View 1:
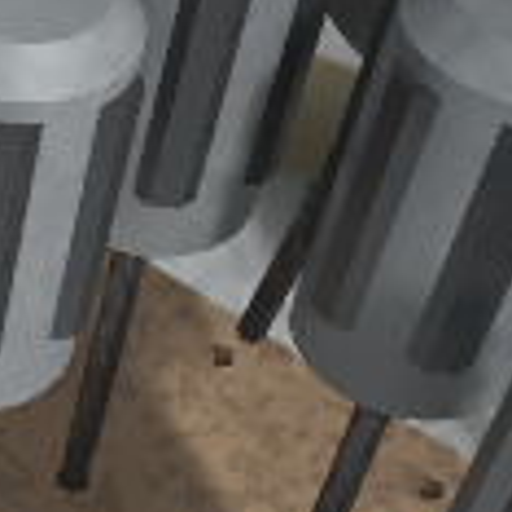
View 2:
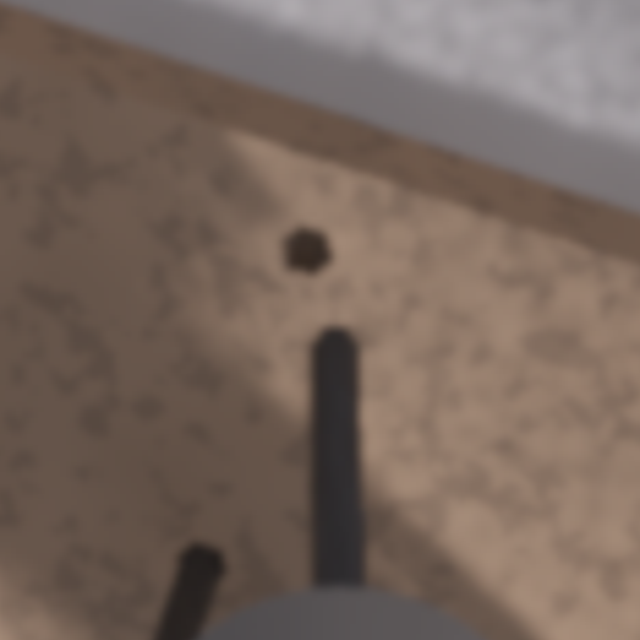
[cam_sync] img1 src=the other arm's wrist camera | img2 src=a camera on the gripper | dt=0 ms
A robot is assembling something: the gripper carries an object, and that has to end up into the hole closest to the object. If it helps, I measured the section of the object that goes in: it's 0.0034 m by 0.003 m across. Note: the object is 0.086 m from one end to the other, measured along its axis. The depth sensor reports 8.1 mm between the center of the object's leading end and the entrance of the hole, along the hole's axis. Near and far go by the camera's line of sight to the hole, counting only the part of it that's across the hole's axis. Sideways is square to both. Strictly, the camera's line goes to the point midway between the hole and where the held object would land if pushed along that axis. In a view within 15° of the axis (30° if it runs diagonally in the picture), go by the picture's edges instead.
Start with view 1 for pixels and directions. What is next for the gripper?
Tilt the object's rear end 7° to the left, pivoting on its tip. Roll it 18° clockwise, as seen from its rear end. Move the object 3 mm to the left and 4 mm further from the camera. Then push it straight in.
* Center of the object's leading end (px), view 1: (249, 334)
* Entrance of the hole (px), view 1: (218, 355)
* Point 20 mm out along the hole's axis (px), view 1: (257, 231)
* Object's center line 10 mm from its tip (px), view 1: (280, 276)
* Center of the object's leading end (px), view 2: (335, 343)
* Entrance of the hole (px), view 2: (307, 251)
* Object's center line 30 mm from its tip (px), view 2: (338, 569)
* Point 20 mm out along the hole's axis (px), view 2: (267, 373)
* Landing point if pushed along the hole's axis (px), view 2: (348, 296)
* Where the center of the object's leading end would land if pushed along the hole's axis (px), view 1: (233, 382)
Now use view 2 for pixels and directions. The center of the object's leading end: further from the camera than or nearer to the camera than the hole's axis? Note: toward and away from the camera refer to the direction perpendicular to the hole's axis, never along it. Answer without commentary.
Further
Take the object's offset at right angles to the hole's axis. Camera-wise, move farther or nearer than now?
Nearer
